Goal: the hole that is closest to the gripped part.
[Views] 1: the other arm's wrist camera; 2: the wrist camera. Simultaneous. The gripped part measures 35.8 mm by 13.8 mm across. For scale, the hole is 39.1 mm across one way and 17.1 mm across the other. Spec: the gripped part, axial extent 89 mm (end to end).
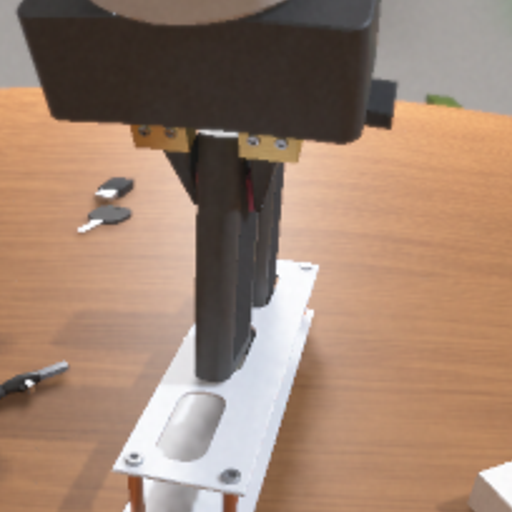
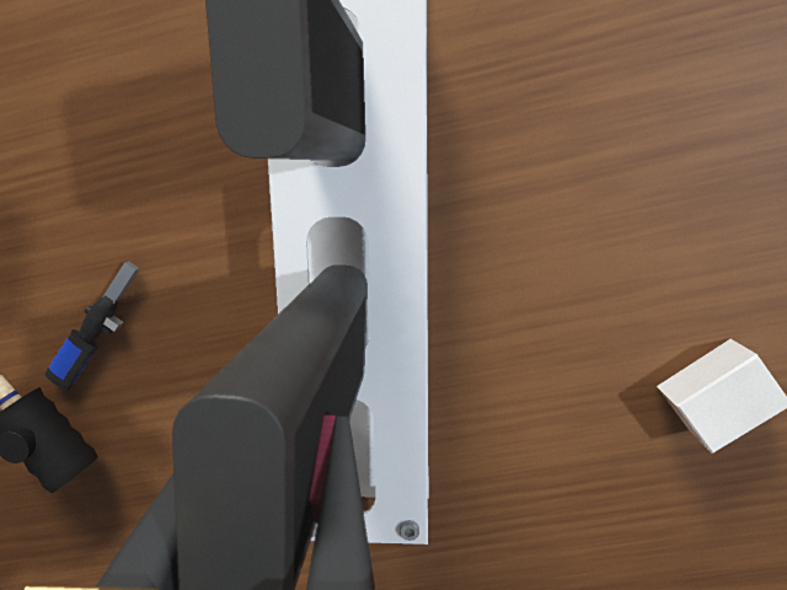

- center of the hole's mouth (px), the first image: (228, 345)
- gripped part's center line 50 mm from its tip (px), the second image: (300, 401)
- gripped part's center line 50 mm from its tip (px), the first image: (228, 233)

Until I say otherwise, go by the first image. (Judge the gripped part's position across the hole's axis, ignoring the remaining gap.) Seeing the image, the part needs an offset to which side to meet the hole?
The right

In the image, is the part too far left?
Yes

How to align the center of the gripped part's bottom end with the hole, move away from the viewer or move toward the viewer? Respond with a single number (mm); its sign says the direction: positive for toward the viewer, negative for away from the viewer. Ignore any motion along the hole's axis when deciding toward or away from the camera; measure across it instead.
-11.0

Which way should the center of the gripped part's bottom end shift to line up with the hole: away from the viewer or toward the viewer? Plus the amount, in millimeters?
away, 11.0 mm

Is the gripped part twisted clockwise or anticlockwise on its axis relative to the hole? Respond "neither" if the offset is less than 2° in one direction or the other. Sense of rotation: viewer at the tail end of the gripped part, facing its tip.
clockwise

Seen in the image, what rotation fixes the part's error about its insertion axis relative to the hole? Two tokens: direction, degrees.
anticlockwise 4
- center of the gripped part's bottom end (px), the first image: (223, 356)
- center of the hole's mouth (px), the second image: (339, 287)
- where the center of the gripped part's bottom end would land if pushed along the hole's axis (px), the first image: (222, 360)
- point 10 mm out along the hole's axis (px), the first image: (229, 323)
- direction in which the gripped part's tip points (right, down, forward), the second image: [0.07, -0.23, 0.97]
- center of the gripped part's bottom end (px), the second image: (341, 328)

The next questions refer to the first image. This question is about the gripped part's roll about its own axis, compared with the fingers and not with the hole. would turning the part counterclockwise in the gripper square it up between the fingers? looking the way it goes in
yes

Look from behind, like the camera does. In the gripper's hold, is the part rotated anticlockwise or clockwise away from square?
It's rotated clockwise by 4 degrees.
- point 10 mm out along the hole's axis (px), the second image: (333, 295)

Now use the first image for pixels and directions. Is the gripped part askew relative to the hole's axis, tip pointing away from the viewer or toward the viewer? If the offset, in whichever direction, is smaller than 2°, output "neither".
neither

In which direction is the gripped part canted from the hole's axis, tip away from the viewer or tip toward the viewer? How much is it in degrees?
0°
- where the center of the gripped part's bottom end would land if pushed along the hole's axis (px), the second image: (342, 326)

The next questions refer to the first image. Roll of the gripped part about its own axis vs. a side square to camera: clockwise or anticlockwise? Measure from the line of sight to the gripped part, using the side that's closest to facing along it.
clockwise
